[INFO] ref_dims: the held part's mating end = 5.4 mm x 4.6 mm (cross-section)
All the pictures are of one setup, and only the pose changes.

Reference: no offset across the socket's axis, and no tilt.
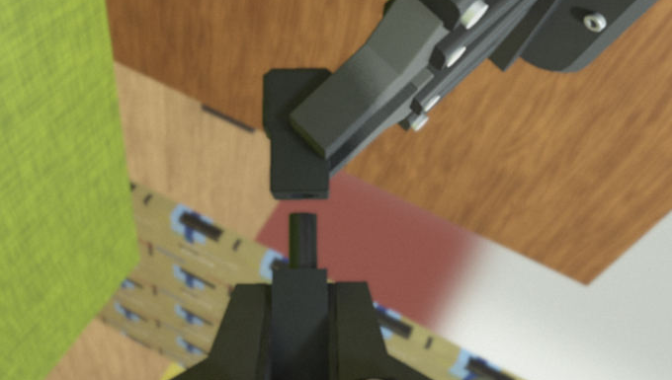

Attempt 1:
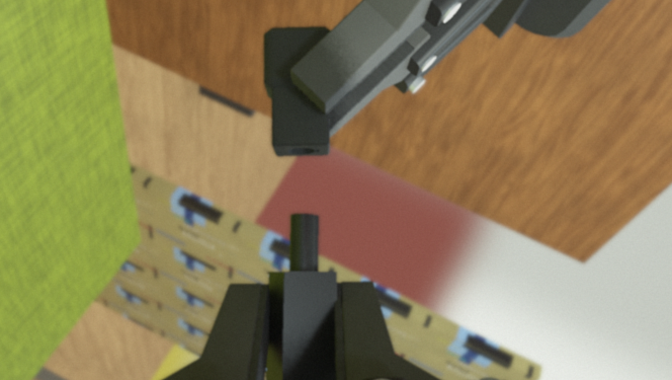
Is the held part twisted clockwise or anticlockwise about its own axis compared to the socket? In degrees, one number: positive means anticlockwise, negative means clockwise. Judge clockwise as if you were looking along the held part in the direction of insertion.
-21

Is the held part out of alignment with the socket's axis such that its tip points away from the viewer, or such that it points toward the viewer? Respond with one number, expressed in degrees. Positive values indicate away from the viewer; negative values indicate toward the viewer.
-1
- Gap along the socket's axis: 12.7 mm

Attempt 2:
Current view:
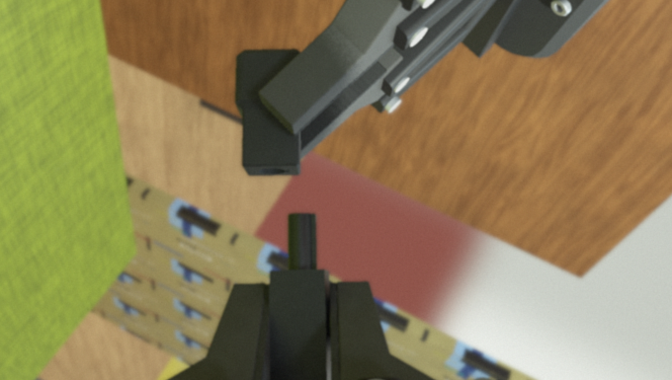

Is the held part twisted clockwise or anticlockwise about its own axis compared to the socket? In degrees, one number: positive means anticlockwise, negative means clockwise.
5

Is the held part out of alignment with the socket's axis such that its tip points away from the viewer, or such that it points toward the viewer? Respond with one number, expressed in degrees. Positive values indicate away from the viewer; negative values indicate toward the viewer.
-1
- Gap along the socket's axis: 9.3 mm

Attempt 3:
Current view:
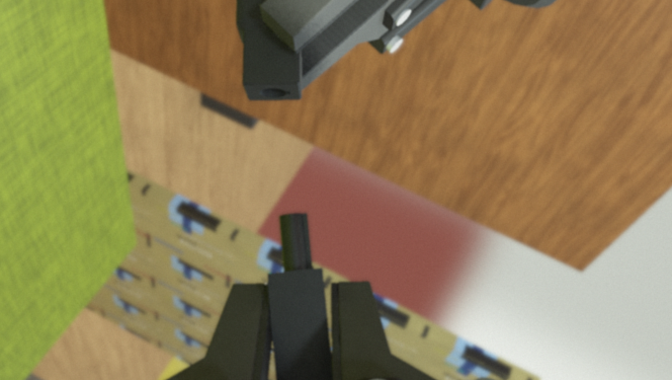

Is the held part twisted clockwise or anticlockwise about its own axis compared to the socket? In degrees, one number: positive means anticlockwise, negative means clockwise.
0

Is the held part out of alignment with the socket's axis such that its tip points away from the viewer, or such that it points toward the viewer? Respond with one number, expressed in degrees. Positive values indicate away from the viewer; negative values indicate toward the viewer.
-2
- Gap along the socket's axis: 24.2 mm

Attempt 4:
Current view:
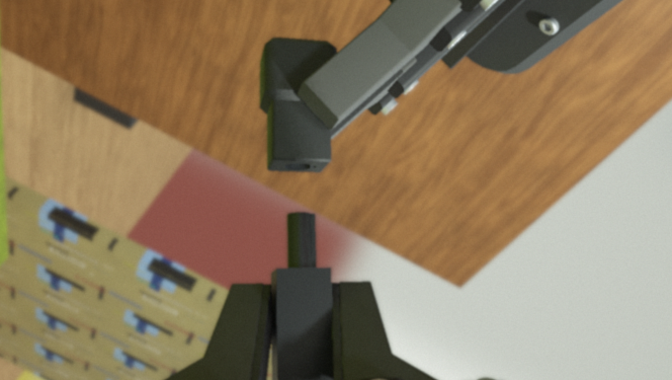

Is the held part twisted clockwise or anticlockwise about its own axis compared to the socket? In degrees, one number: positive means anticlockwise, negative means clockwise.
1

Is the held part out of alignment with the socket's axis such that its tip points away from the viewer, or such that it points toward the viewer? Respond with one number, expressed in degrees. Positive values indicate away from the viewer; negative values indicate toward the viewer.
1
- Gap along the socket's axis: 8.6 mm

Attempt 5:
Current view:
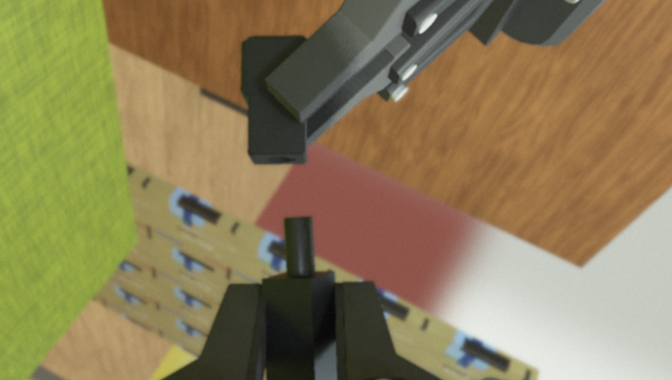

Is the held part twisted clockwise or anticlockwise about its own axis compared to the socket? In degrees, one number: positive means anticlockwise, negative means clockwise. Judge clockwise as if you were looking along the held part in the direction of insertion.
26

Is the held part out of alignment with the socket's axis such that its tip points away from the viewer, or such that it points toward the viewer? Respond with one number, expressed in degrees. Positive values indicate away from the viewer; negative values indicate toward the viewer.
-9
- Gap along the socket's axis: 11.8 mm

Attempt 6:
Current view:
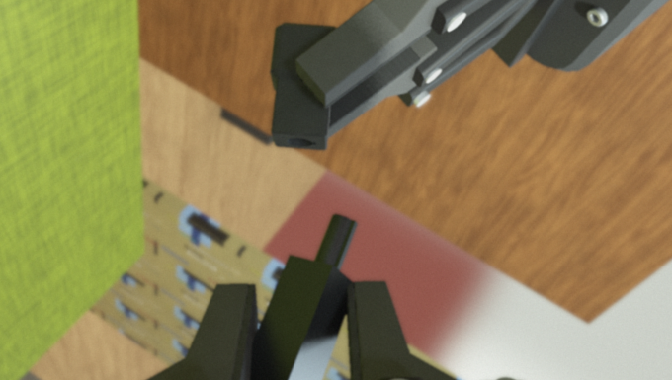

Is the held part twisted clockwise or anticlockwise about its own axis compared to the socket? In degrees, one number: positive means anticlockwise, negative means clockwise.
30

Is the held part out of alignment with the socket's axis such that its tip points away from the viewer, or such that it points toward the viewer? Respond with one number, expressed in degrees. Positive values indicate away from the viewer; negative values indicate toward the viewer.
6
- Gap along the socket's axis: 15.0 mm

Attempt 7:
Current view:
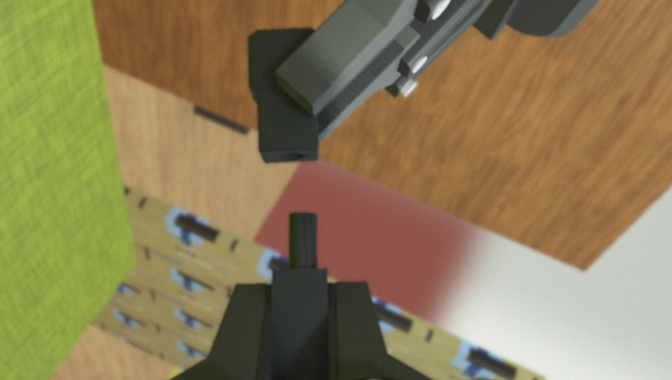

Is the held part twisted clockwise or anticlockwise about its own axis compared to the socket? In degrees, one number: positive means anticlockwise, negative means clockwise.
0

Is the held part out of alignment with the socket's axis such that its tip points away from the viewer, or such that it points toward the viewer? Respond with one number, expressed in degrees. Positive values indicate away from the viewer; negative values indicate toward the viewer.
0
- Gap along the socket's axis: 10.4 mm
